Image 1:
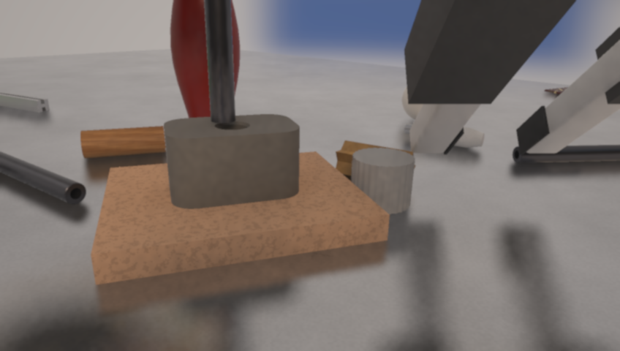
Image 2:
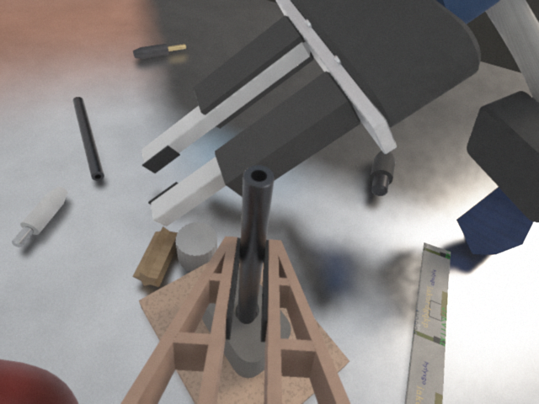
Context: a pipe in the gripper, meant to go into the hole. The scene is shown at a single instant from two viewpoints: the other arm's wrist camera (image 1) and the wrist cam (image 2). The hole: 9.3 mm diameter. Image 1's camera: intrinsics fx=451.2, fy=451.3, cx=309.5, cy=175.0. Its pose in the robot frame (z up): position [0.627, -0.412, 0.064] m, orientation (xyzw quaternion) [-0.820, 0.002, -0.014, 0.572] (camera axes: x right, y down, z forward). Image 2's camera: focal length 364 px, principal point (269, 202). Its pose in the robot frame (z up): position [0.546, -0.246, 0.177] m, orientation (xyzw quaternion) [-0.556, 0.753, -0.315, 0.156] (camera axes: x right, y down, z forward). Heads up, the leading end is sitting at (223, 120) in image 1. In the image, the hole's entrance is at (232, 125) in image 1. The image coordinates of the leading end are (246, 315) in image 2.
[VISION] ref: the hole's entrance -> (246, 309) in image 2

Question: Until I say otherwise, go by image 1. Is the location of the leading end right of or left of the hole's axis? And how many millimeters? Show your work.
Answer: Leading end at (223, 120), hole at (232, 125)
Gap along the axis ≈ 1.3 mm
Pushed straight in, it lands at (223, 124)
Its miss has a component of 8.9 px left
Scale that way ≈ 3.26 px/mm
Offset = 8.9 / 3.26 = 2.7 mm
Answer: 2.7 mm left
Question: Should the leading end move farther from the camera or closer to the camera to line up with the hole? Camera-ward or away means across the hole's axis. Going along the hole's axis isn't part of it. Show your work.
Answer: Image 1: leading end at (223, 120), hole at (232, 125)
Image 2: leading end at (246, 315), hole at (246, 309)
Let g be the gap along the axis, d the offset away from image 1's camera, and s the offset to the right in image 1
s ≈ -2.7 mm
In image 1 it looks 1.6 mm out along the axis: 0.97 g + 0.24 d = 1.6
In image 2 it looks 0.4 mm across the axis (right is positive): -0.82 d - 0.57 s = 0.4
Solving: g = 1.3 mm, d = 1.4 mm
Answer: closer
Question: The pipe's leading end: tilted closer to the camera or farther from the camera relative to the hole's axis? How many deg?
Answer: 2 degrees closer
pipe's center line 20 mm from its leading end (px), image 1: (220, 54)
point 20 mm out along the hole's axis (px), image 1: (229, 59)
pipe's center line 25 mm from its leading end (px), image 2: (249, 287)
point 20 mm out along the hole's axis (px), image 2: (250, 287)
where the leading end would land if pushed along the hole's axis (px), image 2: (246, 316)
